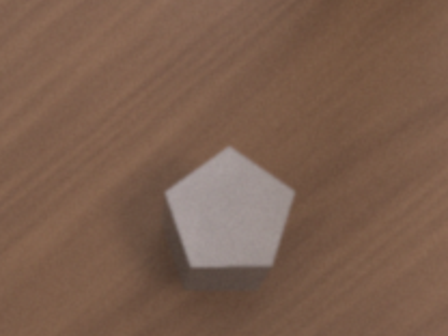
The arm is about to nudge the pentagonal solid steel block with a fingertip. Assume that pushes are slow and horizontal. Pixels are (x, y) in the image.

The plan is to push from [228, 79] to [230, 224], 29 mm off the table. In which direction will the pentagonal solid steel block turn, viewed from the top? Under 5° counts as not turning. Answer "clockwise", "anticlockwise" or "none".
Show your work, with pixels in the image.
In the image, it goes mostly down.
The center of mass is at [225, 227]. Projected to the push's height, it's at [227, 219].
The push's line passes through the center of mass.
Pushing down, through the center of mass, slides it with almost no turn.
Answer: none
